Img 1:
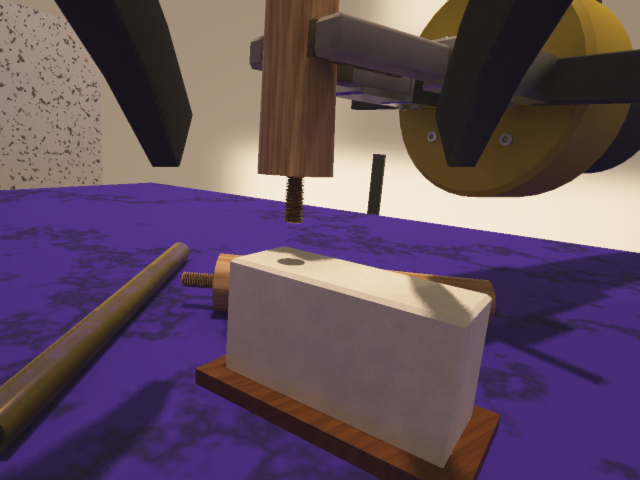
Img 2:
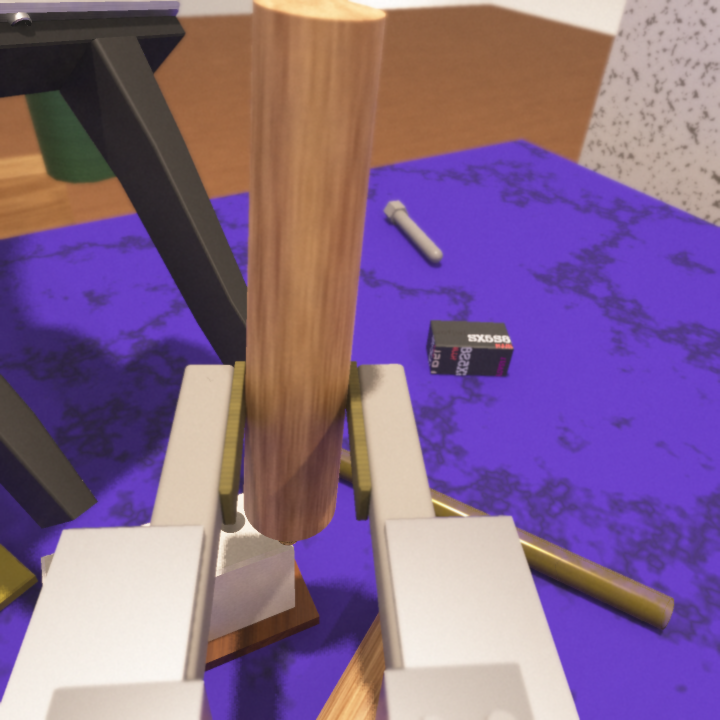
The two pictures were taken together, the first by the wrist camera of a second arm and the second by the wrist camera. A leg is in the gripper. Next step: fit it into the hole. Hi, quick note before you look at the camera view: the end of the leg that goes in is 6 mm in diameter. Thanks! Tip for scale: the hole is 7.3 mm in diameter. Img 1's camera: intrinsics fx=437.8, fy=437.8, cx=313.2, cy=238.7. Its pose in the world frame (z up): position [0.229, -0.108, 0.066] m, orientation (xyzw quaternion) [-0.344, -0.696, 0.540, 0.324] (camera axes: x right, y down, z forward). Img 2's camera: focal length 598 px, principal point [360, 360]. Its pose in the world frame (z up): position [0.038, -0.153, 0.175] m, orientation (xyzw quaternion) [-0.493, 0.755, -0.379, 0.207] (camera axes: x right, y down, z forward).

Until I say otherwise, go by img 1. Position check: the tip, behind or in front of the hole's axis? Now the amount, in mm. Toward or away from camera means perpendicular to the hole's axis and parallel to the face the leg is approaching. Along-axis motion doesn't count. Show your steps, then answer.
Img 1: tip at [293, 222], hole at [291, 261]
Img 2: tip at [288, 536], hole at [231, 521]
Let g be the gap along the axis, d the offset away from img 1's camera, and s the offset to the right in img 1
s ≈ -0.1 mm
In img 1 it looks 11.9 mm out along the axis: 0.97 g + 0.26 d = 11.9
In img 2 it looks -5.9 mm out along the axis: 0.6 g - 0.56 d - 0.58 s = -5.9
Solving: g = 7.3 mm, d = 18.5 mm
Final answer: behind, 18.5 mm
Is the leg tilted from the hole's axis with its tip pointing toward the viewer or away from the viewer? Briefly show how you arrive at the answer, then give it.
If it were straight, the leg would be seen about 80° from end-on
It's seen about 82° from end-on
Its tail end leans 82 - 80 = 2° away from the viewer, so its tip points toward the viewer
Final answer: toward
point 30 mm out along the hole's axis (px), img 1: [299, 144]
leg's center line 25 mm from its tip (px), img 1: [297, 136]
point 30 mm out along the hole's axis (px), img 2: [222, 446]
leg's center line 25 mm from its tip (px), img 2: [292, 471]
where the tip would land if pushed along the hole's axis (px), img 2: [288, 552]
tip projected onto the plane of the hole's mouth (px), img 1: [291, 245]
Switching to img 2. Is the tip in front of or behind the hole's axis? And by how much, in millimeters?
in front, 11.8 mm
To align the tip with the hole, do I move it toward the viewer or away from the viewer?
away
